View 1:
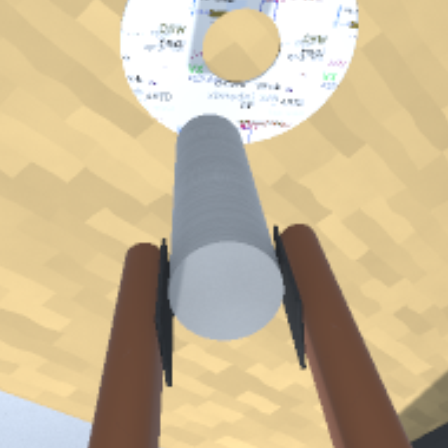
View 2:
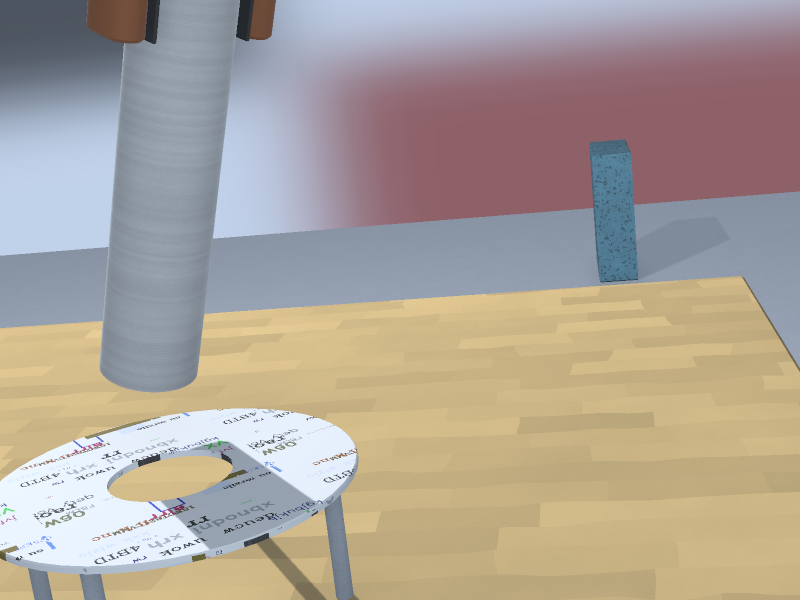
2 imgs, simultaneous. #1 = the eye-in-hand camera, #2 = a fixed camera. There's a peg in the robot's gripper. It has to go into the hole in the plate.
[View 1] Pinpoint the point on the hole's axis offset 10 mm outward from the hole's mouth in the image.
(246, 58)
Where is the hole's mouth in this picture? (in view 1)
(242, 47)
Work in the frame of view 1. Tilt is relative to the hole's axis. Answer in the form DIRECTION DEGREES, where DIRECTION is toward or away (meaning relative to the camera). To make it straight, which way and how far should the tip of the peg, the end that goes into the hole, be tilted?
toward 18
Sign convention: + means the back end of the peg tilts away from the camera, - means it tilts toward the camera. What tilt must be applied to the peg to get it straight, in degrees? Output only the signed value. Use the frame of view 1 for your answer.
+18
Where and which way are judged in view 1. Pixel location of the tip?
(209, 146)
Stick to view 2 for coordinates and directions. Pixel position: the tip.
(148, 368)
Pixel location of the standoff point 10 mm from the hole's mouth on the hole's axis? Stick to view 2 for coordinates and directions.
(165, 441)
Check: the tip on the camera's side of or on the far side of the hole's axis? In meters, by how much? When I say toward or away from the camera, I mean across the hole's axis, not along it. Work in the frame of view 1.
0.0306 m to the far side
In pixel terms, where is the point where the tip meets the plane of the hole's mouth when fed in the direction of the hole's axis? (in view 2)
(158, 427)
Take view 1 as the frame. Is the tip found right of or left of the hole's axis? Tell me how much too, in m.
0.0277 m left
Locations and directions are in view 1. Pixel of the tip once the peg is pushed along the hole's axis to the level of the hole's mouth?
(203, 122)
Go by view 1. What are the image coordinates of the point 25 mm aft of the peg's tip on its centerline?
(211, 165)
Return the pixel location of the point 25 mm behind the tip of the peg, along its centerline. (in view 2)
(155, 295)
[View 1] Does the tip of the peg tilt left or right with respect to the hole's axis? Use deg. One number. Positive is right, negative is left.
1
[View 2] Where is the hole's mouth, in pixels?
(170, 474)
